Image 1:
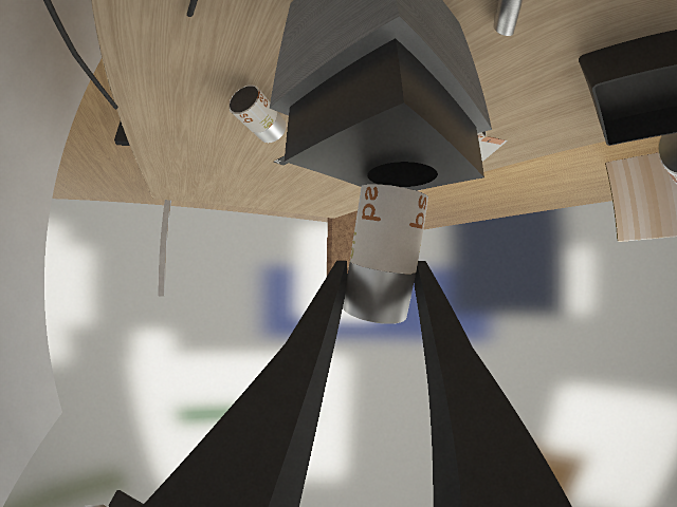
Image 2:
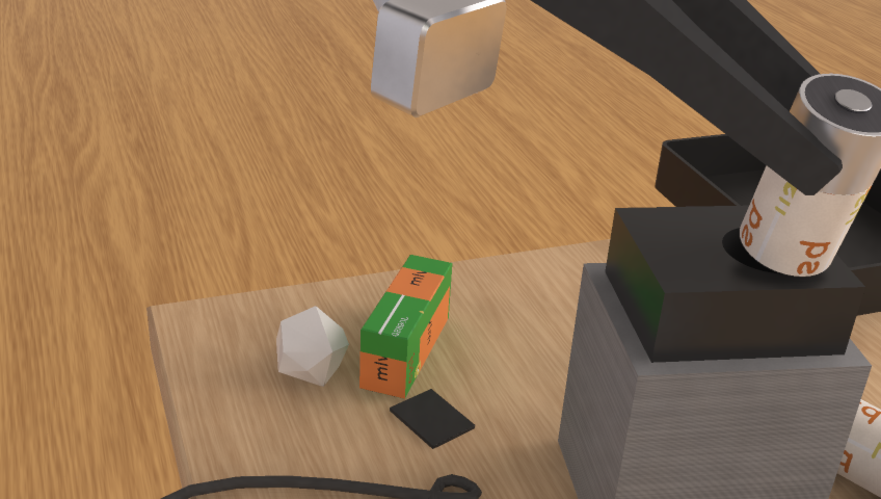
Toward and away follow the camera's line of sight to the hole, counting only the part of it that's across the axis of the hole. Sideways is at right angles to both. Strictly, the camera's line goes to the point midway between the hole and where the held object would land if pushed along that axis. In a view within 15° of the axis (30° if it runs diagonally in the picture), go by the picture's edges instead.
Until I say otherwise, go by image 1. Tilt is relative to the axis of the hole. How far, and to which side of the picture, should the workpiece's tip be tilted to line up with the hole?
10° to the left
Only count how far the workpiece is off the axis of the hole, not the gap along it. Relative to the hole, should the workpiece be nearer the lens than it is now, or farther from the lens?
Nearer
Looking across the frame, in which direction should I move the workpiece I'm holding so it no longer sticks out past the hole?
To the right.
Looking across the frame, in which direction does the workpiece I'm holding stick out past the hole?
To the left.
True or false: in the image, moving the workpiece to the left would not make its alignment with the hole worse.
False
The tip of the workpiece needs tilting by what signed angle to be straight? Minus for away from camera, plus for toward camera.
-9°
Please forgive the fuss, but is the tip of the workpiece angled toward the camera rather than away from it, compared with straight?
Yes
